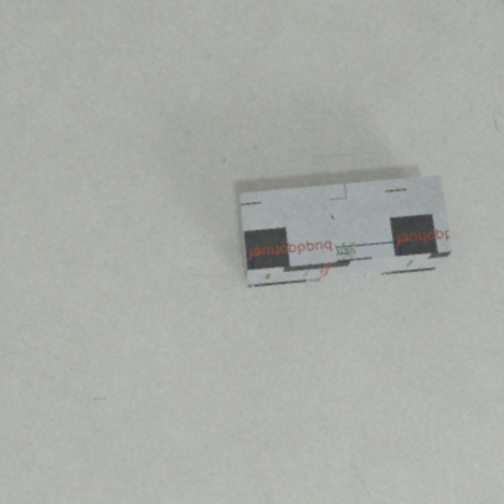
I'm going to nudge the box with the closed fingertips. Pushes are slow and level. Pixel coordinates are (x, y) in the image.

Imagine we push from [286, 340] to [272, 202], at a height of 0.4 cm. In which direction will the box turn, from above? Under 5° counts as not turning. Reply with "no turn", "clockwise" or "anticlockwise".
clockwise
